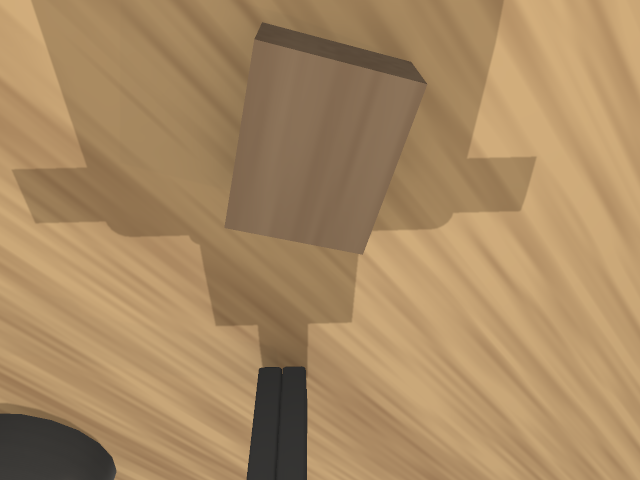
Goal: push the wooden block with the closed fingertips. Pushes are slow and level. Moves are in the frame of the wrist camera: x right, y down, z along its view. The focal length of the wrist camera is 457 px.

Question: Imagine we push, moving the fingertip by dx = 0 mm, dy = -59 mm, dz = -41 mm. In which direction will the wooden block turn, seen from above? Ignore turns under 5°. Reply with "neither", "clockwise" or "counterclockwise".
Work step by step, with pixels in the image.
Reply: The push goes from [283, 383] to [265, 129].
In the image, it goes mostly up.
The center of mass is at [315, 146]. Projected to the push's height, it's at [315, 141].
The push's line passes left of the center of mass.
Pushing up, left of the center of mass, turns it clockwise.
Answer: clockwise
